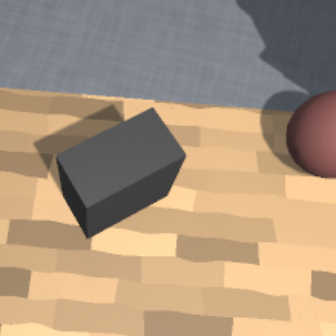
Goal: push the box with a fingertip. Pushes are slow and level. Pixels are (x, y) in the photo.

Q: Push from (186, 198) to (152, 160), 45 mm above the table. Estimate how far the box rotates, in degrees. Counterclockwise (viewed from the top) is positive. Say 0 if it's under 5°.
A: 24
